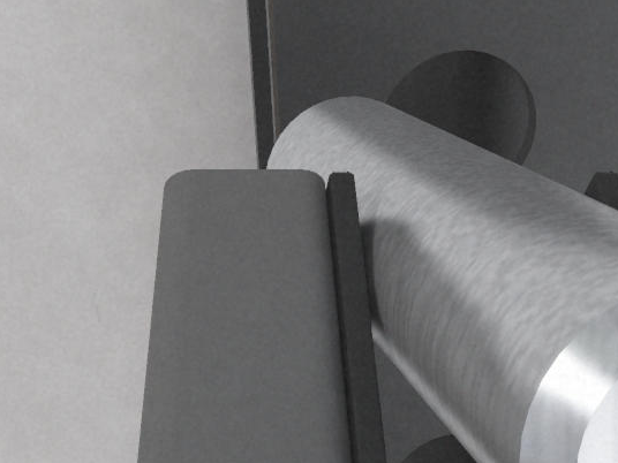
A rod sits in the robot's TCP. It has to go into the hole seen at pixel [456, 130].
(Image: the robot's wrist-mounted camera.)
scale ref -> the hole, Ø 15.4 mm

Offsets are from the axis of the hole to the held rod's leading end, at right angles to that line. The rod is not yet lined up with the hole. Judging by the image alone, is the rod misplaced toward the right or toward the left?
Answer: Toward the left
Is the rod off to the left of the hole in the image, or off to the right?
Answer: It's off to the left.
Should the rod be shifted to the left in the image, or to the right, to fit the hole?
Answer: It should be shifted to the right.
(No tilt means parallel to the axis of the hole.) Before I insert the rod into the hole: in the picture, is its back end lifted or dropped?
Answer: Lifted
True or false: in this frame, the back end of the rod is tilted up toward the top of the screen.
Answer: True
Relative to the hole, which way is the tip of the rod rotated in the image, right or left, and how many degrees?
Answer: Left, 3 degrees
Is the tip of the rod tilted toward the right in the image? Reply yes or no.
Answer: no
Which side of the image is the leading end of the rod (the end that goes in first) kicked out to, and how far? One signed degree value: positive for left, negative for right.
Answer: 3°
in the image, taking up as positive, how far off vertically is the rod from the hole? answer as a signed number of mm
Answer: +1 mm
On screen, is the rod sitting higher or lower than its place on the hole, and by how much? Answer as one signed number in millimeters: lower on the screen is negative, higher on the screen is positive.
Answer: +1 mm
